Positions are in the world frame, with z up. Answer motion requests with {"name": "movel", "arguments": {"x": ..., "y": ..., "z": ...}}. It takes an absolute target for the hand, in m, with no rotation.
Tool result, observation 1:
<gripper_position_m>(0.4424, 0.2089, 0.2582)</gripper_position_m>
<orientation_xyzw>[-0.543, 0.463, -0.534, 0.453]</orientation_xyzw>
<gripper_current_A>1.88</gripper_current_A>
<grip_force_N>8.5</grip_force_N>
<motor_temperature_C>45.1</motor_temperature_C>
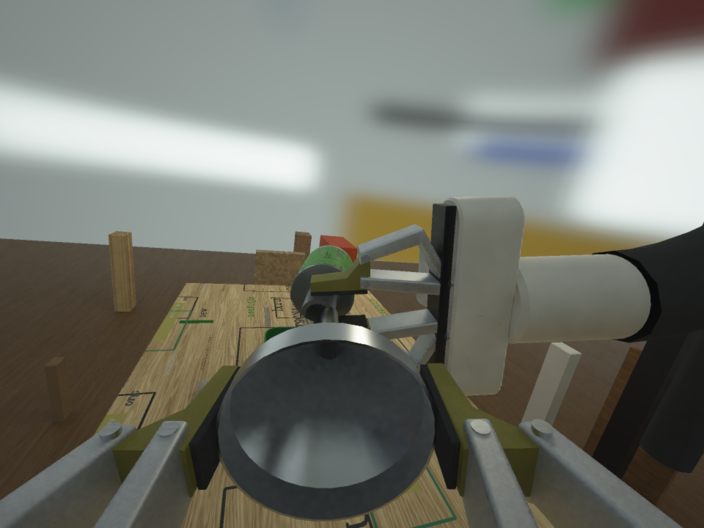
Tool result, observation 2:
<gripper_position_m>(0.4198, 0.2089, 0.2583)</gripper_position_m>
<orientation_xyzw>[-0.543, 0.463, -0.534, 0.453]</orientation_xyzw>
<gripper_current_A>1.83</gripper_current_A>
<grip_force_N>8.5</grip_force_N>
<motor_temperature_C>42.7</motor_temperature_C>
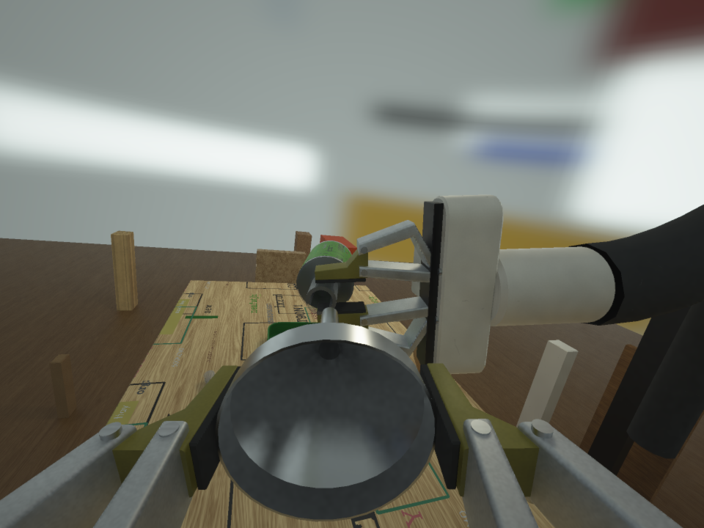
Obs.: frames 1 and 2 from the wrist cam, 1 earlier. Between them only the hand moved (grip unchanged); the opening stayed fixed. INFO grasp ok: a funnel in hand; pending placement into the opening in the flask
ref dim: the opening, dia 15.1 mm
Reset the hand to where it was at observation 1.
{"name": "movel", "arguments": {"x": 0.4424, "y": 0.2089, "z": 0.2582}}
